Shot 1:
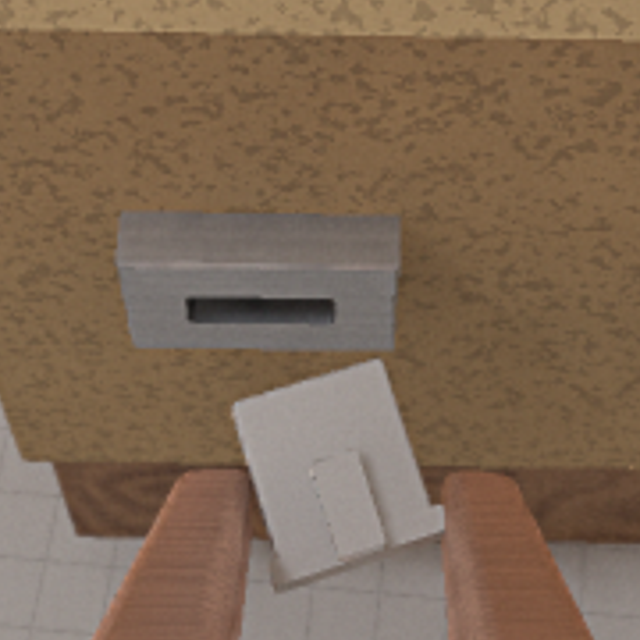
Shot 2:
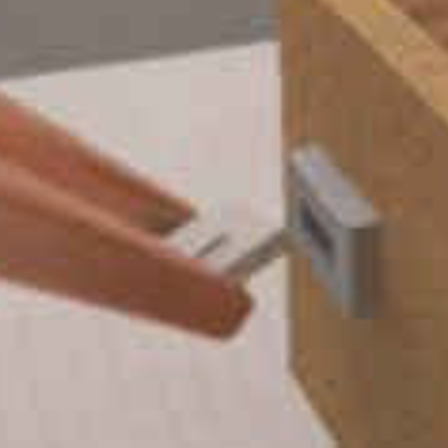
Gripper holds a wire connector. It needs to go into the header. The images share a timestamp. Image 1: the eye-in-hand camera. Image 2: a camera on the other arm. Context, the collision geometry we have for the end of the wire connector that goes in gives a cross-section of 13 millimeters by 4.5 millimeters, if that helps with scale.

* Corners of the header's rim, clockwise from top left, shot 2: [300, 198], [333, 242], [333, 270], [301, 226]
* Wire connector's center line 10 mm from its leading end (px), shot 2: [207, 257]
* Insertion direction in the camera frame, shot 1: [0.00, -0.80, 0.60]
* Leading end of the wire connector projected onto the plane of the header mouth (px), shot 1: [310, 272]
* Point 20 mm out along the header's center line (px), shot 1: [249, 524]
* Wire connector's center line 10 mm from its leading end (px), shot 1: [343, 501]
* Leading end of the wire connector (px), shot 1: [306, 385]
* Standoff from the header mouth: 11 mm
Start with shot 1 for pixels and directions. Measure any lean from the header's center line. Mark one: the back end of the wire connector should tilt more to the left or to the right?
left
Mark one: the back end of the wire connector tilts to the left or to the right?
right
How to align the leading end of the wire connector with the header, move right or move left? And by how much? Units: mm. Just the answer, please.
4 mm left
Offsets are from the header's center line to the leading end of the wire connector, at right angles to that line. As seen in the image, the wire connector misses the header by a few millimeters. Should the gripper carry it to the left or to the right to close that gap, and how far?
To the left, 4 mm
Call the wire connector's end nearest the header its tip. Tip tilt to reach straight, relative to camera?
11° away from the camera.
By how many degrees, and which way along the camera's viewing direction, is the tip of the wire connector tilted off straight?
11° toward the camera
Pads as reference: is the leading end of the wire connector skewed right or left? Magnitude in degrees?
19° left
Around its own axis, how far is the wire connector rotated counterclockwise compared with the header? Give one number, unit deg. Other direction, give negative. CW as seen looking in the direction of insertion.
0
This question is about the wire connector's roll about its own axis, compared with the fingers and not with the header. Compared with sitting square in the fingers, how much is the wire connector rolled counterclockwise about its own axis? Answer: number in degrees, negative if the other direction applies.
-2
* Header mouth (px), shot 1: [260, 310]
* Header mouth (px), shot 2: [316, 233]
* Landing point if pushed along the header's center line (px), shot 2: [327, 207]
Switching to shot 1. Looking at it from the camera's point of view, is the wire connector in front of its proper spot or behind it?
front
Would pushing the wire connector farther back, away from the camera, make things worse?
No
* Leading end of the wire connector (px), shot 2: [259, 222]
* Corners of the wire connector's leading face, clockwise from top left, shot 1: [231, 402], [381, 355], [378, 369], [232, 415]
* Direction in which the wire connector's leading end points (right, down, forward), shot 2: [0.77, -0.45, 0.45]
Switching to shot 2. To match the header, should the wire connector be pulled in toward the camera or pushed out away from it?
Pushed out
